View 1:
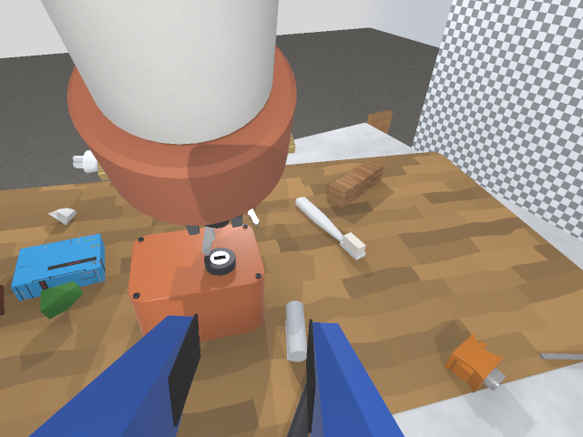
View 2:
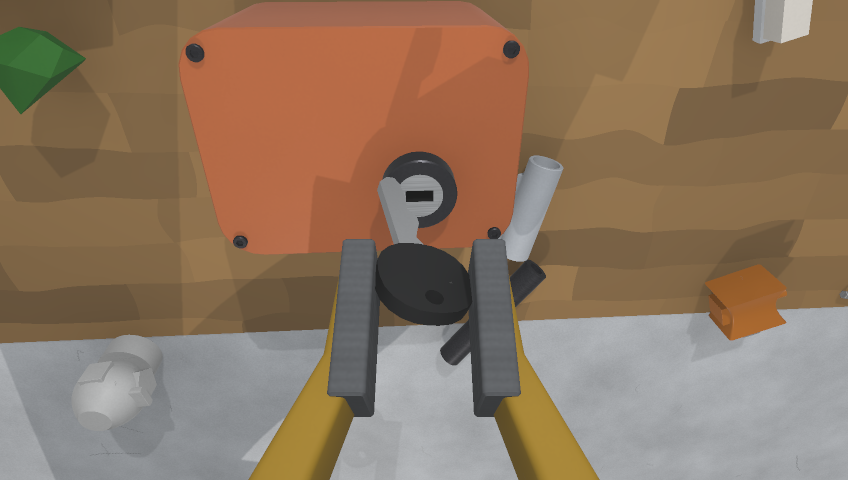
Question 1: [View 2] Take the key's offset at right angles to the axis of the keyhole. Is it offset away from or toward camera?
Toward

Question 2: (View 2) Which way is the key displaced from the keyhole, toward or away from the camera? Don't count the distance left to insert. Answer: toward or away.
toward

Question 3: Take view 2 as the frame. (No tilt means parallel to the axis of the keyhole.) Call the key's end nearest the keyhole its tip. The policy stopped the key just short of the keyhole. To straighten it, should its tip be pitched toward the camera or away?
Its tip should be pitched away from the camera.

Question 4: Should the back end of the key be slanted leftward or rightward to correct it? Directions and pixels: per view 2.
It should be slanted leftward.

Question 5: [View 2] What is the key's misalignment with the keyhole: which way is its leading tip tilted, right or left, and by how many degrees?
Left, 10 degrees

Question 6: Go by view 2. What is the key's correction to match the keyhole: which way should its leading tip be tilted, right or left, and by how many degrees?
Right, 10 degrees

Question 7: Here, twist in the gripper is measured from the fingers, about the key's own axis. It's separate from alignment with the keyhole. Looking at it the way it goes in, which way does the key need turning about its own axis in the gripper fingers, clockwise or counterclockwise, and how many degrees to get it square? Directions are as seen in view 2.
19° counterclockwise

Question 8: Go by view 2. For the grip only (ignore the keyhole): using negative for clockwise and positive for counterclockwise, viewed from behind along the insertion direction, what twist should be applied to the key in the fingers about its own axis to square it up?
19°

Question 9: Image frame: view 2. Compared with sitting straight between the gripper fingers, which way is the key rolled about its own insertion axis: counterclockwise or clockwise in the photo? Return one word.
clockwise

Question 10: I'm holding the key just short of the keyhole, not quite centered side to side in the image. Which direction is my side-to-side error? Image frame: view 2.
Leftward.

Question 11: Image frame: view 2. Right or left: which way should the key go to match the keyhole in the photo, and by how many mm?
Right, 8.1 mm

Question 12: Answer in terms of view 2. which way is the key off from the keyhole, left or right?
left

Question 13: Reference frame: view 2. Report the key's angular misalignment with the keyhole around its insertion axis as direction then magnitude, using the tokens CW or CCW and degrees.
CW 17
